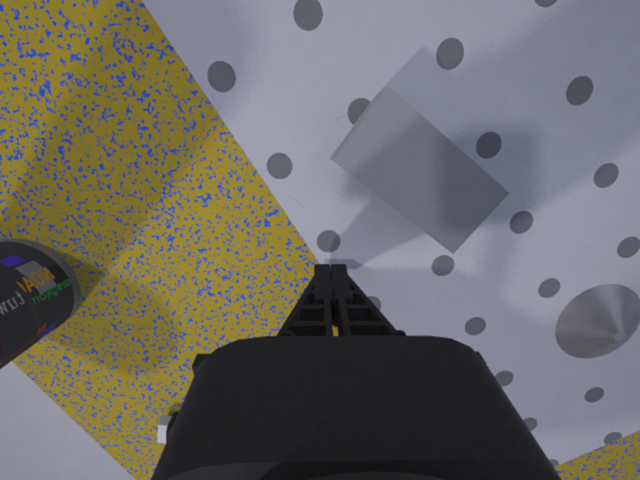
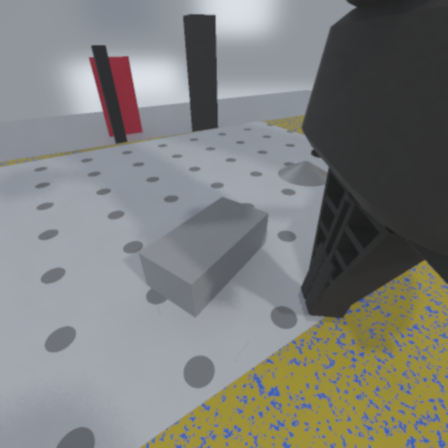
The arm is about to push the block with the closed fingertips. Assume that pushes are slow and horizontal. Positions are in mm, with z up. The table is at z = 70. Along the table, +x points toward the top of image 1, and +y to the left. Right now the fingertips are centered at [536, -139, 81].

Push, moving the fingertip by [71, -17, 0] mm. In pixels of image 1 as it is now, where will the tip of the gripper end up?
[369, 130]

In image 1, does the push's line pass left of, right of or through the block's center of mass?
Left of it

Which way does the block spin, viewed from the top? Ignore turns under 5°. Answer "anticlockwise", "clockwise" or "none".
clockwise

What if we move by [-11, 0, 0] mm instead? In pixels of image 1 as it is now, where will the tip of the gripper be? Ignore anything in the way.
[329, 295]
